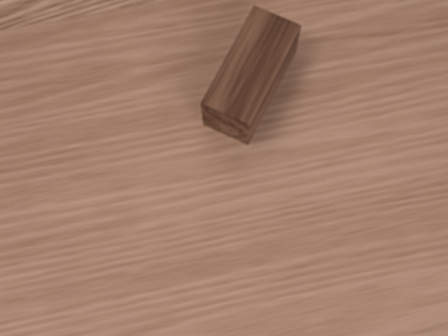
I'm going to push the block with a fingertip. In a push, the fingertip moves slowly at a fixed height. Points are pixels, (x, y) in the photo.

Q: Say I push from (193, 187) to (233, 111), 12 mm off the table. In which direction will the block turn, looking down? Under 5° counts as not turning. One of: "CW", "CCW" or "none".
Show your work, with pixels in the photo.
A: In the photo, it goes mostly up.
The center of mass is at (251, 75).
The push's line passes through the center of mass.
Pushing up, through the center of mass, slides it with almost no turn.
Answer: none
